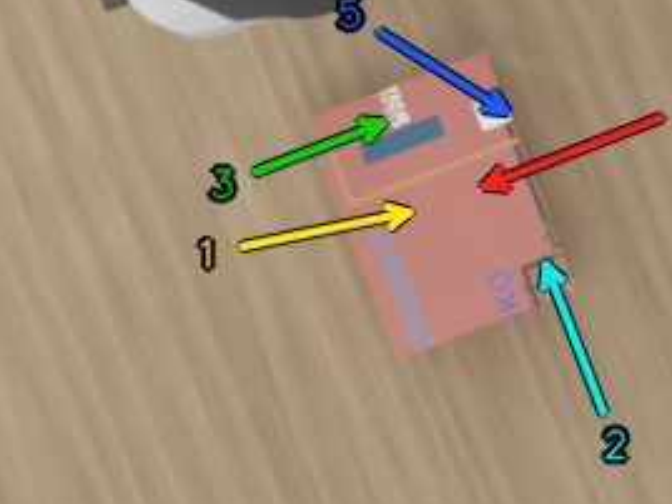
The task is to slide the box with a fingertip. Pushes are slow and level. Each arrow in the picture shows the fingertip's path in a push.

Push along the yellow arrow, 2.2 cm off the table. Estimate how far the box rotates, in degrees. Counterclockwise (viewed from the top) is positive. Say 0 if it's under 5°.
0
